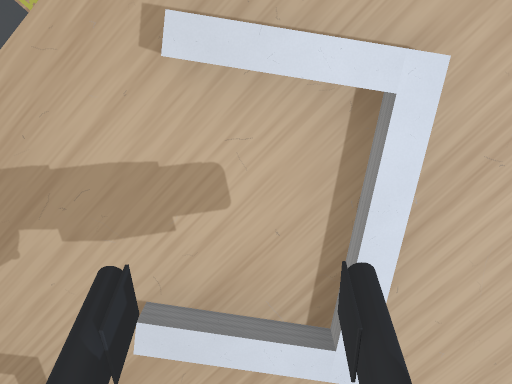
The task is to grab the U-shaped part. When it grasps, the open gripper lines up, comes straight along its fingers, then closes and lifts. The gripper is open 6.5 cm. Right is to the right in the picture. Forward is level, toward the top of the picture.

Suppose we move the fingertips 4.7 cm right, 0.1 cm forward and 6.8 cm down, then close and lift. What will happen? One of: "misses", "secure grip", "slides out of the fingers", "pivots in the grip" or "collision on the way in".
secure grip

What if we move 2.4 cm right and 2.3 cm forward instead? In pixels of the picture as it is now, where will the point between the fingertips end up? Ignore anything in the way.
[313, 219]

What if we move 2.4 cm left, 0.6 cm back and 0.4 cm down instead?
[165, 300]

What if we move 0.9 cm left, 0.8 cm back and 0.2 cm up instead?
[206, 312]

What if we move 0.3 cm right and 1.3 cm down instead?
[248, 270]

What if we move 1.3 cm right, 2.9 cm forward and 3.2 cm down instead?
[275, 175]

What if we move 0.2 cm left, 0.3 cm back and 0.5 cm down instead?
[231, 289]

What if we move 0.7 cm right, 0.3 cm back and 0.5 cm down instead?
[260, 288]

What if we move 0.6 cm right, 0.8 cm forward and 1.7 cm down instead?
[256, 245]
